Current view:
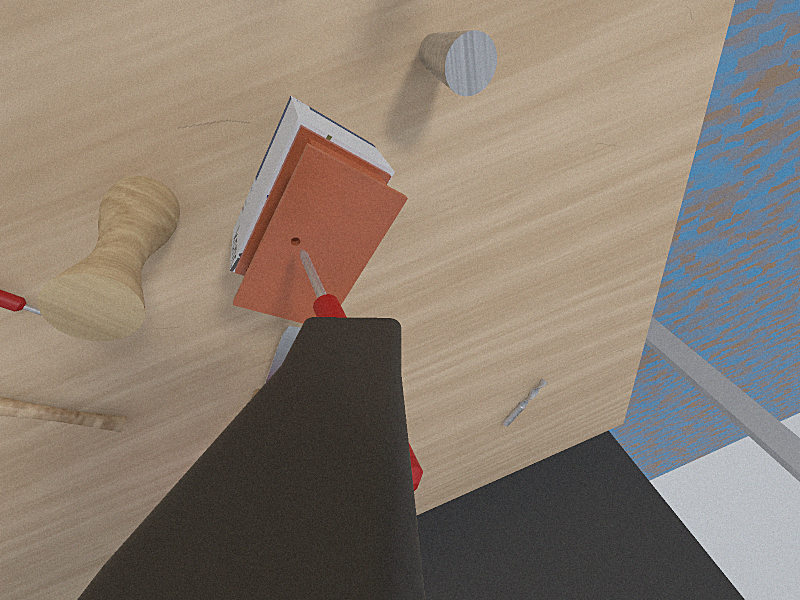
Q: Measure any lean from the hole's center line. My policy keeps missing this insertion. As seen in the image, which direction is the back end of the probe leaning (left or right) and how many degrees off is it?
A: Right, 6.7 degrees
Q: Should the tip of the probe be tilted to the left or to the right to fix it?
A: The tip should be tilted to the right.
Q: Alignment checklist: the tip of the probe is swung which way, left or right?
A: left
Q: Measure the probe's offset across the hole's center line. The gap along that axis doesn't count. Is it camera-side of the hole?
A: Yes.
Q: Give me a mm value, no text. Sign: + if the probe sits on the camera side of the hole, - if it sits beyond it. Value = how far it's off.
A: 1.0
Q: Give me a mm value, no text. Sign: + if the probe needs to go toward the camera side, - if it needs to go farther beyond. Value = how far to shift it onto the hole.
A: -1.0
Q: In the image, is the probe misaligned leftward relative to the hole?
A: No
